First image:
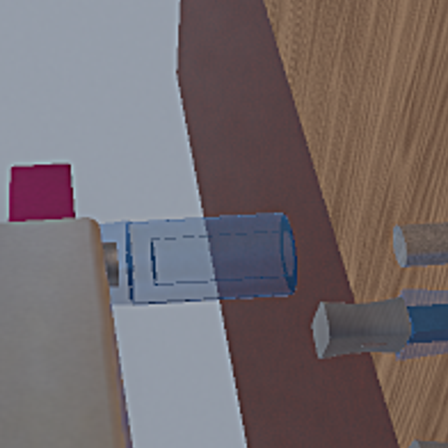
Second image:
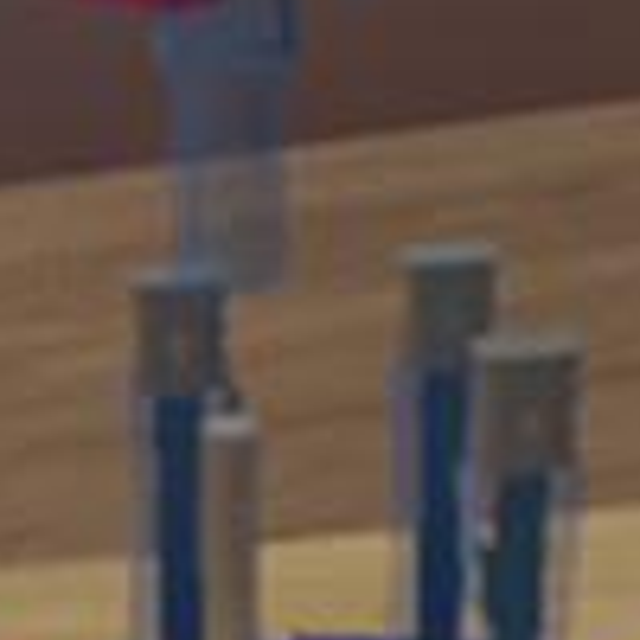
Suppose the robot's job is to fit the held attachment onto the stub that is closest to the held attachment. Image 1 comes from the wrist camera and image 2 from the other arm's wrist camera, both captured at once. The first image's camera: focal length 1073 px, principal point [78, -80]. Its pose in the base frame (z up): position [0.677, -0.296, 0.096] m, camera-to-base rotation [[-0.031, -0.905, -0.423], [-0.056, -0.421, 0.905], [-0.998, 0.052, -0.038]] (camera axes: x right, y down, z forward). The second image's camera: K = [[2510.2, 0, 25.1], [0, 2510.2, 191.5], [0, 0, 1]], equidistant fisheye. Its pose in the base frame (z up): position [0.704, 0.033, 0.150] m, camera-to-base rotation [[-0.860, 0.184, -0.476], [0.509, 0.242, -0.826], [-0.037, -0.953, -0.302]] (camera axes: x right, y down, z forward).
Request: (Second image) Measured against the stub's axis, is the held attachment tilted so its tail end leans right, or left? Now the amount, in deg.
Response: 0 degrees

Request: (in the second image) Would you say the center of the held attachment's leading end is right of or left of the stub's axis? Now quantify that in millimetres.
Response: 0.0 mm

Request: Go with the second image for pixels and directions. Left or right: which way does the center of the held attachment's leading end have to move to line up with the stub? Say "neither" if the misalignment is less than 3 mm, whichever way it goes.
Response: neither

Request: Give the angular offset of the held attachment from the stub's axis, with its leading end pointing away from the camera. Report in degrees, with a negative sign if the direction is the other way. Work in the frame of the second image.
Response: 0
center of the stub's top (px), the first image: [399, 246]
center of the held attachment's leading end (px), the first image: [288, 253]
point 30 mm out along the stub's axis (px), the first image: [203, 258]
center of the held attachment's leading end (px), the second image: [228, 277]
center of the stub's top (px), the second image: [230, 426]
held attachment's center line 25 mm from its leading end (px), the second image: [225, 47]
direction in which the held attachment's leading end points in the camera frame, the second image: [0.04, 0.95, 0.30]
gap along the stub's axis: 17.1 mm
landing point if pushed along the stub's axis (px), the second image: [230, 426]
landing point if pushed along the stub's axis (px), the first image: [399, 246]
